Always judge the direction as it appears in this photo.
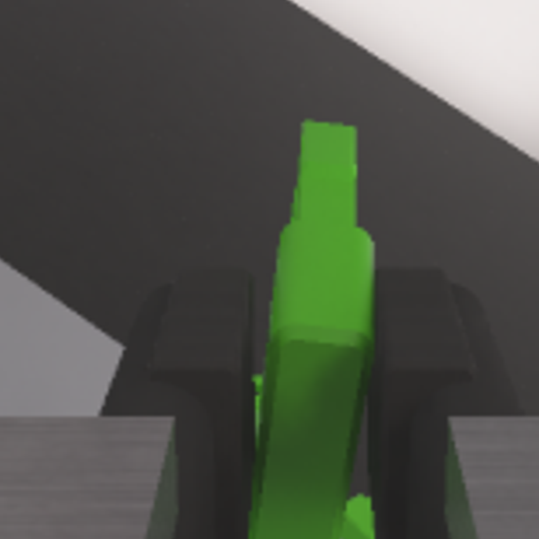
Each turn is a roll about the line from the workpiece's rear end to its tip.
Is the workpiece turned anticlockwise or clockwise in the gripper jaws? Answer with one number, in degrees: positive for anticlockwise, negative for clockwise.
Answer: -7
